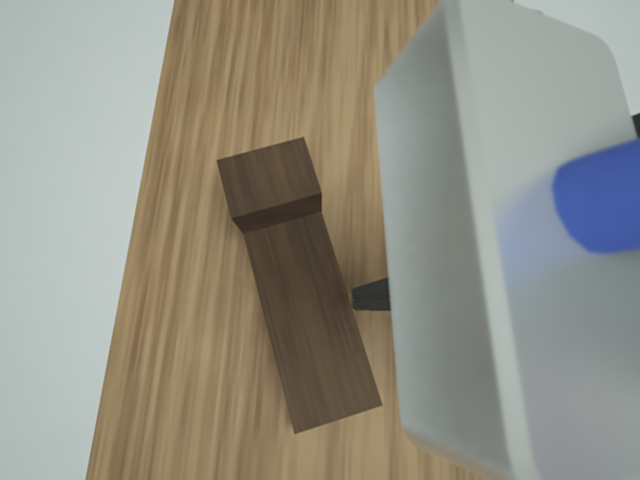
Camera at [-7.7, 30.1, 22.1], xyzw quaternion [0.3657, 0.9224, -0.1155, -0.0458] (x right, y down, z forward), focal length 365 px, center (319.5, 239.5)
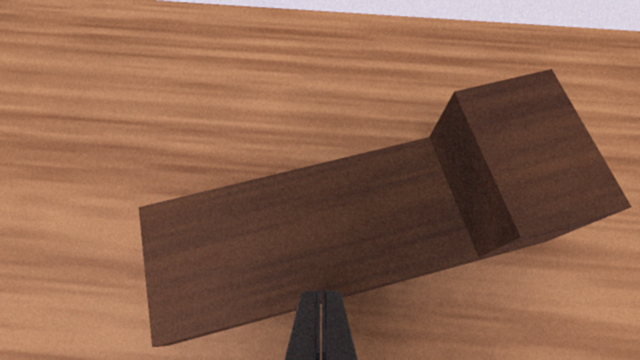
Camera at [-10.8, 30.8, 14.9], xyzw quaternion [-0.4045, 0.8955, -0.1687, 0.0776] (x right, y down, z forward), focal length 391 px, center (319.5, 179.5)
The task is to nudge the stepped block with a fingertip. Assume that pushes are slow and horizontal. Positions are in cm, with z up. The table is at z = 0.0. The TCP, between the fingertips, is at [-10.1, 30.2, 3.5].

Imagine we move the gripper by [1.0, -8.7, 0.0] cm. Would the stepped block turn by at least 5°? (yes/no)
no

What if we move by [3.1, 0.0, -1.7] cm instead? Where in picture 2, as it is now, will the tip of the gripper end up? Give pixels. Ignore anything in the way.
[260, 230]

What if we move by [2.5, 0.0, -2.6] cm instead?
[274, 250]
